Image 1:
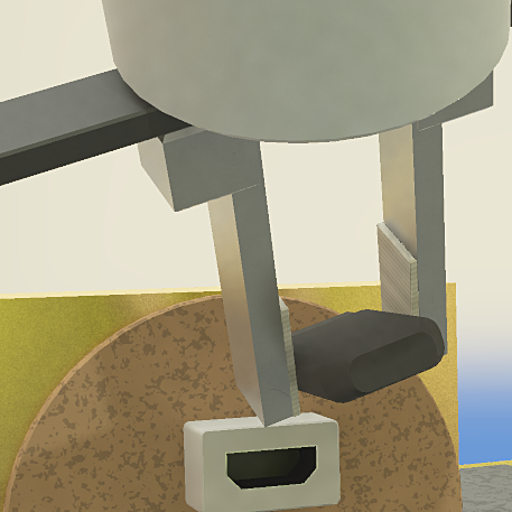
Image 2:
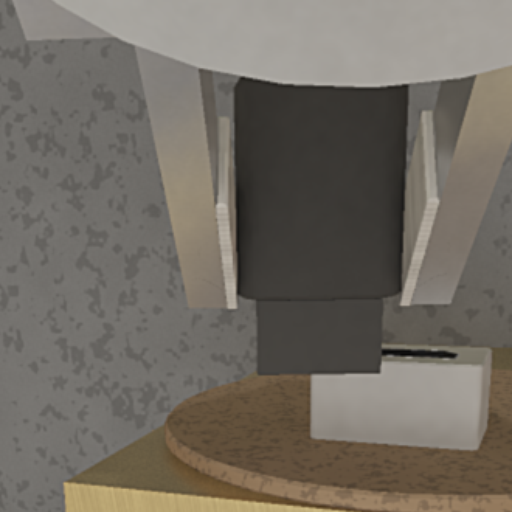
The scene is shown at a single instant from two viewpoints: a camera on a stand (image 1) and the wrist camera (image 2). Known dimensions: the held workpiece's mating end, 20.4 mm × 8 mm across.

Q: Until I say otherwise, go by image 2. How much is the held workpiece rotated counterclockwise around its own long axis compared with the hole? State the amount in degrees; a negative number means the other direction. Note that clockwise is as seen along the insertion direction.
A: 18
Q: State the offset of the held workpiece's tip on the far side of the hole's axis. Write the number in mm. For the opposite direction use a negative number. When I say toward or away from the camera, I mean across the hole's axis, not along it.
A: -24.8
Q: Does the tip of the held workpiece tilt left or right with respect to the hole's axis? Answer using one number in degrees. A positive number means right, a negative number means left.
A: 0
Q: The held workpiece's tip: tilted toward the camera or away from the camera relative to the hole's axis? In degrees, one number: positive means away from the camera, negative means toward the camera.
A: 0
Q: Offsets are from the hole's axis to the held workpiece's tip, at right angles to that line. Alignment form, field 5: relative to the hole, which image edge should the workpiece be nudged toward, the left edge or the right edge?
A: Right edge
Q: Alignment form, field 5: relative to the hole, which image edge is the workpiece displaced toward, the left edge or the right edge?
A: Left edge
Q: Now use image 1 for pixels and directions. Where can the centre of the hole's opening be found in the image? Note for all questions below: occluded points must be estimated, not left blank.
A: [272, 468]
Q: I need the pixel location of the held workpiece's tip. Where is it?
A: [311, 343]
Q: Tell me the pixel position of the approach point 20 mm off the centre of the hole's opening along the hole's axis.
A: [300, 481]
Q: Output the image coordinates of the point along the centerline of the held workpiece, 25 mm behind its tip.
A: [349, 352]
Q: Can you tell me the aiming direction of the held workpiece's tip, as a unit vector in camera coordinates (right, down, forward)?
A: [-0.44, -0.06, 0.90]
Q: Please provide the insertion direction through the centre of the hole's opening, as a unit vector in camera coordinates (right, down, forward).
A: [-0.44, -0.06, 0.90]
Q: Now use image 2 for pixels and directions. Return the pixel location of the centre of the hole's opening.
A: [402, 352]
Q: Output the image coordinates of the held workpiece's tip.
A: [317, 370]
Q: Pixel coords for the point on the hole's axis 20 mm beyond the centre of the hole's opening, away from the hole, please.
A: [406, 246]
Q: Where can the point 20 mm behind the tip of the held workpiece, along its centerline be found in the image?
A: [318, 248]
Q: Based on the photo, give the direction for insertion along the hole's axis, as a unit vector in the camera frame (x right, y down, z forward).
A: [0.02, 0.95, 0.31]
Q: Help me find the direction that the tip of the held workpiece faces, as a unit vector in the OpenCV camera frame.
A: [0.02, 0.95, 0.31]
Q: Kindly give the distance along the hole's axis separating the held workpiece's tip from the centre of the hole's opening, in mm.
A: 1.4
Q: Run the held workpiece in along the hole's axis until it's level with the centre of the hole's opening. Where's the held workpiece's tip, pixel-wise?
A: [317, 378]
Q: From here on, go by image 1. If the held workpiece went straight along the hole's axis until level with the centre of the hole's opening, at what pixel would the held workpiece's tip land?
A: [309, 343]
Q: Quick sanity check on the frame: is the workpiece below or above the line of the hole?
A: Above
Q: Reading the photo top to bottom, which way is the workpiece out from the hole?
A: Toward the top
